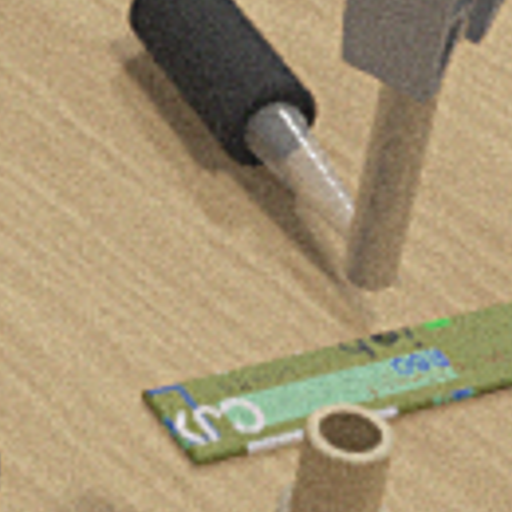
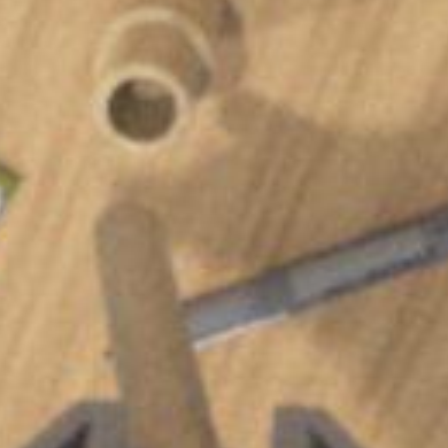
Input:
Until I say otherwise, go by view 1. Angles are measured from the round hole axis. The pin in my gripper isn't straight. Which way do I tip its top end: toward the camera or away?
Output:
Away from the camera.
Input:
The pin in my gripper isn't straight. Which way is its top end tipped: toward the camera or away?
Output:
Toward the camera.
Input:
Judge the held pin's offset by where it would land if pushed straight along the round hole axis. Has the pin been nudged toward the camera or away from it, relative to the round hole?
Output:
Toward it
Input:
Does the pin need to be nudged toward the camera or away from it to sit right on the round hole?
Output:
Away from it
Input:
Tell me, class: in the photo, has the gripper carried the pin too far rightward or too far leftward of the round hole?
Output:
It has carried it too far leftward.
